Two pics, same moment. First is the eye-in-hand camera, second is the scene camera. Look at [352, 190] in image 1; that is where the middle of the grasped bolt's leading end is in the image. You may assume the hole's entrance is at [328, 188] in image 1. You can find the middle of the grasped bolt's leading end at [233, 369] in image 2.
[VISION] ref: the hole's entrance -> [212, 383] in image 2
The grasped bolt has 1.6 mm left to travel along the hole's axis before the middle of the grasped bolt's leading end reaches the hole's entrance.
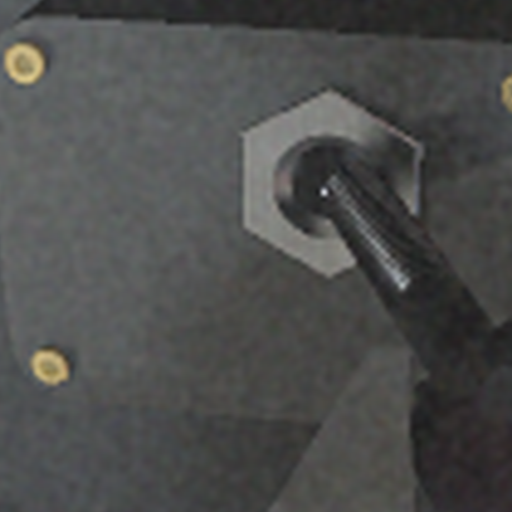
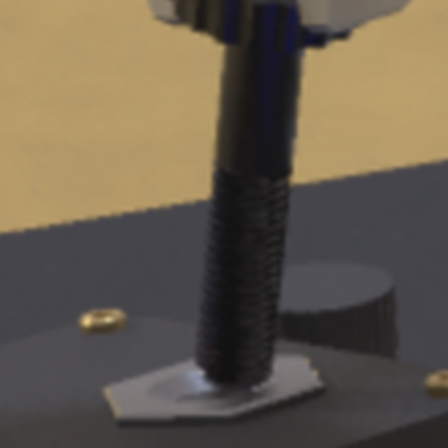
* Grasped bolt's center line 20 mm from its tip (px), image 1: [413, 279]
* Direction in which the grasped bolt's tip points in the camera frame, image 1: [-0.40, -0.38, 0.84]
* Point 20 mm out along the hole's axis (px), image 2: [185, 191]
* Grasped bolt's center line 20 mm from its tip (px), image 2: [249, 202]
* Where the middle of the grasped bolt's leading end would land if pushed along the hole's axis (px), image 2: [235, 385]
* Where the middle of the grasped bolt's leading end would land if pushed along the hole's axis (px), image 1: [354, 184]
